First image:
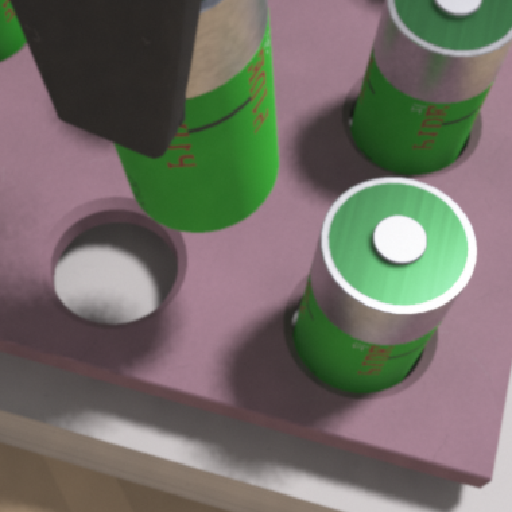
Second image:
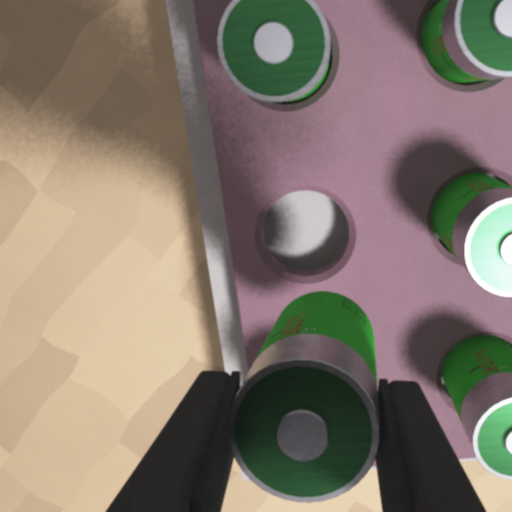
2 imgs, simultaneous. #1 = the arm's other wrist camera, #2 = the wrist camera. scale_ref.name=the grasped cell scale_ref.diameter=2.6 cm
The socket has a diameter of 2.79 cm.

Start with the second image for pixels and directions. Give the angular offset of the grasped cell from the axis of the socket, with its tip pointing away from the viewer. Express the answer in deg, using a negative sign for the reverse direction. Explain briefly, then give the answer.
Tip at [323, 340]
50 mm back along its center line: [302, 433]
If it were straight, that would be at [322, 462]
The difference has a component of 26.6 px toward the viewer
At about 5.19 px/mm, that's 26.6 / 5.19 = 5.1 mm
Its tail end leans asin(5.1 / 50) = 6° that way, so its tip points away from the viewer
So: 6
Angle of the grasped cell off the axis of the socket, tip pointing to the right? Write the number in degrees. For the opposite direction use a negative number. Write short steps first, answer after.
Tip at [323, 340]
50 mm back along its center line: [302, 433]
If it were straight, that would be at [322, 462]
The difference has a component of 21.7 px to the left
At about 5.9 px/mm, that's 21.7 / 5.9 = 3.7 mm
Its tail end leans asin(3.7 / 50) = 4° that way, so its tip points to the right
So: 4
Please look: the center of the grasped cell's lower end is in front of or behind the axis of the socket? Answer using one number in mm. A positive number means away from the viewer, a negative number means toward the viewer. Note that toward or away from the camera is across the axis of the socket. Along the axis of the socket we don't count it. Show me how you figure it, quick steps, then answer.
The second image: tip at [323, 340], socket at [305, 235]
The first image: tip at [203, 167], socket at [113, 260]
Let g be the gap along the axis, d the offset away from the second image's camera, and s the offset to the right in the second image
s ≈ 6.9 mm
In the second image it looks 25.9 mm out along the axis: 0.24 g + 0.97 d - 0.08 s = 25.9
In the first image it looks 12.8 mm out along the axis: 0.47 g - 0.55 d + 0.69 s = 12.8
Solving: g = 38.0 mm, d = 17.9 mm
So: 17.9
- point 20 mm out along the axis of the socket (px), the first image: [103, 213]
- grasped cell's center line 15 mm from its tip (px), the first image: [191, 114]
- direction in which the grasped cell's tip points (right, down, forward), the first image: [0.14, 0.35, 0.93]
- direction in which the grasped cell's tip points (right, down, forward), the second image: [0.07, -0.14, 0.99]
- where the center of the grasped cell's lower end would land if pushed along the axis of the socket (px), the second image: [323, 291]
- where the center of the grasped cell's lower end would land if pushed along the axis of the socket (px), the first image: [202, 267]
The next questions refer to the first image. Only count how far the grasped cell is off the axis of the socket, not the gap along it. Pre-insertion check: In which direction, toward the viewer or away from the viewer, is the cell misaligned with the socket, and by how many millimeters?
Toward the viewer, 3.7 mm
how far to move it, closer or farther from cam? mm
farther, 3.7 mm
